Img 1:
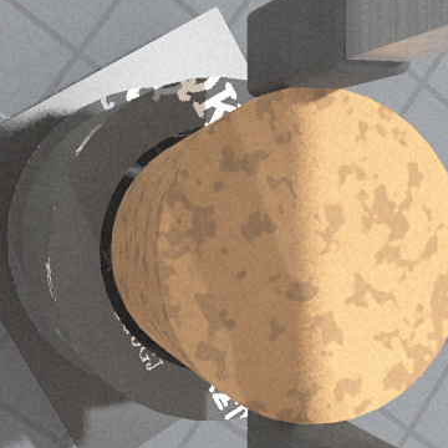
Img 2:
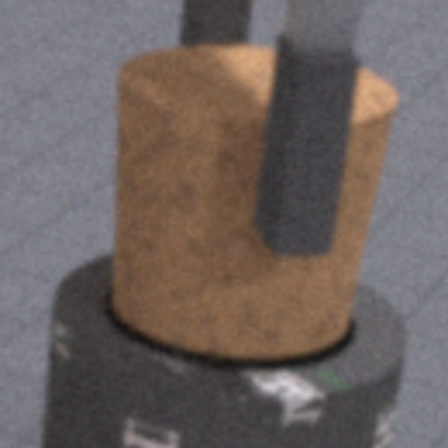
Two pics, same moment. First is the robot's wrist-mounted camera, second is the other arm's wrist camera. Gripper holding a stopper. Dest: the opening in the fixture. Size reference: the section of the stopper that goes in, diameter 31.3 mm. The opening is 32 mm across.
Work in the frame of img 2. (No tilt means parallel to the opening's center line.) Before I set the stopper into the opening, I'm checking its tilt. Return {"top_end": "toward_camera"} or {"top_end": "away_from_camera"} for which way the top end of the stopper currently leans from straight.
{"top_end": "away_from_camera"}
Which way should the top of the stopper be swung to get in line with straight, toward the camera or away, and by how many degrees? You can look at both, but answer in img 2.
Toward the camera, 2.4°
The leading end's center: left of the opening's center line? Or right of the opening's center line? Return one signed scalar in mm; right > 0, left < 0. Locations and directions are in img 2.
0.0
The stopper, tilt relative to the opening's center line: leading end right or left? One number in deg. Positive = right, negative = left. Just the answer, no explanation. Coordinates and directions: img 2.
0.3
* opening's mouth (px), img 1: (221,248)
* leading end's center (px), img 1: (222,248)
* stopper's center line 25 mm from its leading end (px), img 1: (302,252)
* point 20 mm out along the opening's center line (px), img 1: (279,259)
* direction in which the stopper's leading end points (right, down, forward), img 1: [-0.29, 0.04, 0.96]
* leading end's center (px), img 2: (229,308)
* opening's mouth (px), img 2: (229,313)
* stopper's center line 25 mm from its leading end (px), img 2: (252,117)
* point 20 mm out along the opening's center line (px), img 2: (247,165)
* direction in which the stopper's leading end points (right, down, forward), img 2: [-0.05, 0.90, 0.43]
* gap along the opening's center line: 0.8 mm
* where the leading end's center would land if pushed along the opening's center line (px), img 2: (228,313)
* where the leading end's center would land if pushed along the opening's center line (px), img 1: (220,248)
